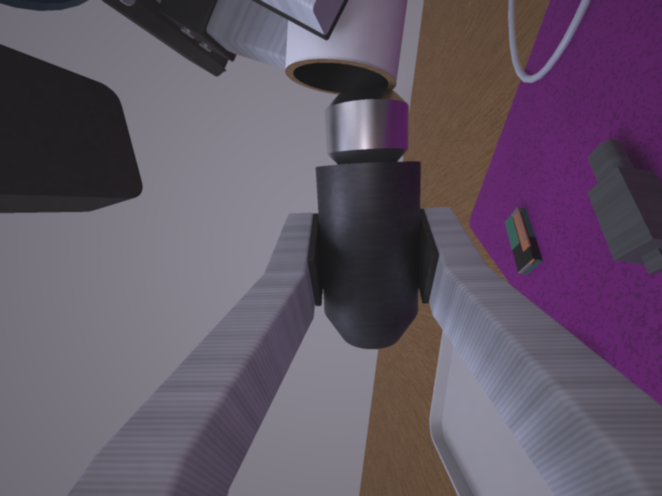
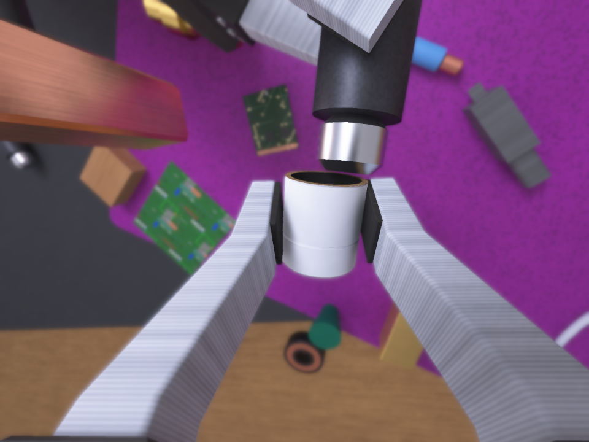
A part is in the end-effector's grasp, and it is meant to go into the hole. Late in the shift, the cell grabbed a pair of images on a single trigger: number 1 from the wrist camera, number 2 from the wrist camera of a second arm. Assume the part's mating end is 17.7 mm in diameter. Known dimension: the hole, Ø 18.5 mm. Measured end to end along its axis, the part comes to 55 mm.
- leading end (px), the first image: (365, 95)
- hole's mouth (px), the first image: (340, 80)
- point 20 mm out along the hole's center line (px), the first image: (330, 185)
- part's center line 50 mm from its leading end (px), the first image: (370, 313)
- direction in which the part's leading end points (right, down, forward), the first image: [-0.05, -0.97, -0.24]
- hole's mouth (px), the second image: (326, 177)
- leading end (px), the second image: (348, 172)
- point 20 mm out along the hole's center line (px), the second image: (334, 92)
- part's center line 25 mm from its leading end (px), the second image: (361, 73)
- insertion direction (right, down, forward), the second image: [-0.07, 0.94, 0.34]
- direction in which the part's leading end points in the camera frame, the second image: [-0.11, 0.97, 0.20]
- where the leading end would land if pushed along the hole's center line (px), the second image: (347, 176)
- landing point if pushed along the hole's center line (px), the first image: (366, 90)
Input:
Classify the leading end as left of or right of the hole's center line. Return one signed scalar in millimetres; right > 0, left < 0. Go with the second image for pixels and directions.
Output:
+5.6
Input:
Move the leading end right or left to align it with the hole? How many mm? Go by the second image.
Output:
left, 5.6 mm
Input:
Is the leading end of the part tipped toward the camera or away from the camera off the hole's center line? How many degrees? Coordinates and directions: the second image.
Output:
toward, 9 degrees
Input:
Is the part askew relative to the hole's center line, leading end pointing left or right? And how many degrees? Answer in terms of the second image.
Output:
left, 1 degree
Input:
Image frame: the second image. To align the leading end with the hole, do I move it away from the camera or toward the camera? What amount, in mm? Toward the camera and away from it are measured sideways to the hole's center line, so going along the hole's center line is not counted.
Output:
toward, 4.7 mm
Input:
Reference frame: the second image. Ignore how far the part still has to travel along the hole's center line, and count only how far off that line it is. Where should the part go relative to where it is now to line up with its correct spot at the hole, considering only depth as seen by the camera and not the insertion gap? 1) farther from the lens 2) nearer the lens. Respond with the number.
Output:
2
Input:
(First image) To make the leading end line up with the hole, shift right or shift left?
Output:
left
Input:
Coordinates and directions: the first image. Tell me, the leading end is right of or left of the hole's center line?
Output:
right
